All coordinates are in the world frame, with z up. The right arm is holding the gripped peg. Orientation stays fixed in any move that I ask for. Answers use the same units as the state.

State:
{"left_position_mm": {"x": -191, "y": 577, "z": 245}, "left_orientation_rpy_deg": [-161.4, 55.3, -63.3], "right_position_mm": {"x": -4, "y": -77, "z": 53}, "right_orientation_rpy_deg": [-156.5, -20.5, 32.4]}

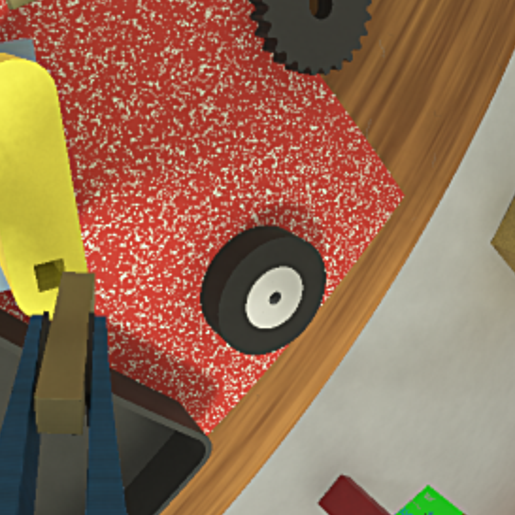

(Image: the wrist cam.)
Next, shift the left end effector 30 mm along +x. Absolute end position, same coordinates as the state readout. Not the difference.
{"x": -161, "y": 577, "z": 245}
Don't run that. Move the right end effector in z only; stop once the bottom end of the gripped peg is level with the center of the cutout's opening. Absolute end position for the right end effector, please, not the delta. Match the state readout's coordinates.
{"x": -4, "y": -77, "z": 41}
